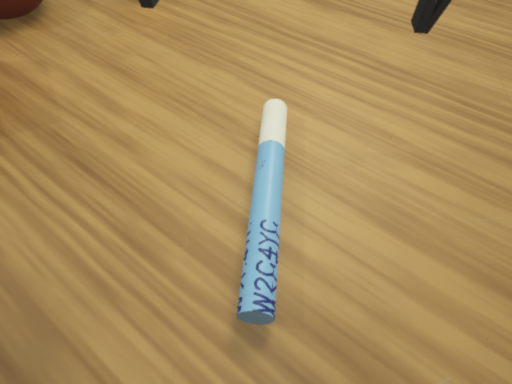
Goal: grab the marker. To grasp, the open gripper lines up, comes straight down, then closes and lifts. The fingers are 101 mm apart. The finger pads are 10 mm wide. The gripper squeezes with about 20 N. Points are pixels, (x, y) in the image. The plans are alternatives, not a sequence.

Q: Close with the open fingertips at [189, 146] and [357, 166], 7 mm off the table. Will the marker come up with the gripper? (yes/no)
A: yes

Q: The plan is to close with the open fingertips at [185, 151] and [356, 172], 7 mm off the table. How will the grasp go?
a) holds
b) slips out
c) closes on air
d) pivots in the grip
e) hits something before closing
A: a

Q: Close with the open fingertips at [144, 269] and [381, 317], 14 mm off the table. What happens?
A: It slips out of the fingers as they lift.

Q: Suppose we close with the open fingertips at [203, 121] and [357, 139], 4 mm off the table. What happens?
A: It's held firmly, and lifts cleanly.

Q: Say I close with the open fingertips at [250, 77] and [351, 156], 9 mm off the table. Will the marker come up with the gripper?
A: No

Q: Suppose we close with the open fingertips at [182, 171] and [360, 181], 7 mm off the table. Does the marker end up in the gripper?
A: Yes

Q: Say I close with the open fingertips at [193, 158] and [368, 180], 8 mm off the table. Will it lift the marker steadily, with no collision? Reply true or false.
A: true

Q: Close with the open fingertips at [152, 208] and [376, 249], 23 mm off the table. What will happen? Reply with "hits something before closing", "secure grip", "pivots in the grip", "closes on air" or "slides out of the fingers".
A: closes on air

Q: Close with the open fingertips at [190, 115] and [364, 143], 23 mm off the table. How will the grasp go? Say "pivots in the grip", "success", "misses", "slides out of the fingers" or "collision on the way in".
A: misses
